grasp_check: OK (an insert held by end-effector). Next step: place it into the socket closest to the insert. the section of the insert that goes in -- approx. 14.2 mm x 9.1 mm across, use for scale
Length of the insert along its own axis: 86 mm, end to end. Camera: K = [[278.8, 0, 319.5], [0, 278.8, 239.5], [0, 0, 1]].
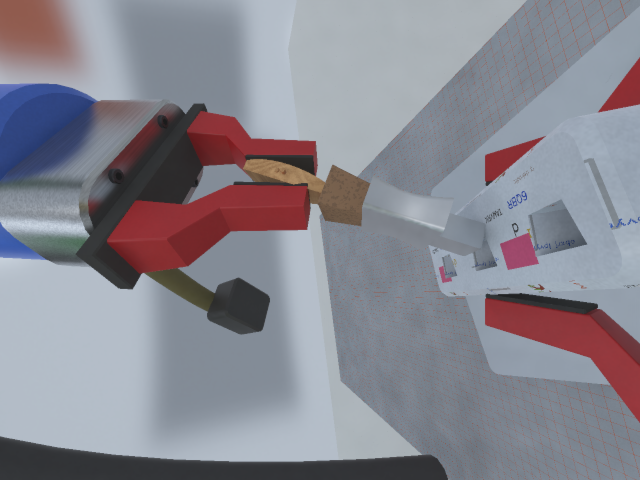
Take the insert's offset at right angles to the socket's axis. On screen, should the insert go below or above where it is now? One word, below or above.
below

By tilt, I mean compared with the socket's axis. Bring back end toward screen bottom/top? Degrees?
Toward screen bottom, 29°

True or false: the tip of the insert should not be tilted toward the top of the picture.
False

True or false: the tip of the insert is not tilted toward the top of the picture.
True

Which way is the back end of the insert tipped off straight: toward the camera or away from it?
The back end is tipped away from the camera.

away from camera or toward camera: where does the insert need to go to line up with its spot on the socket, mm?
away from camera, 3.6 mm

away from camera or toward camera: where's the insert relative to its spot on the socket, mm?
toward camera, 3.6 mm

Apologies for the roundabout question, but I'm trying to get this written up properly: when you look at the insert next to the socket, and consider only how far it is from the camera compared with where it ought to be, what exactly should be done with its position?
Move it farther from the camera
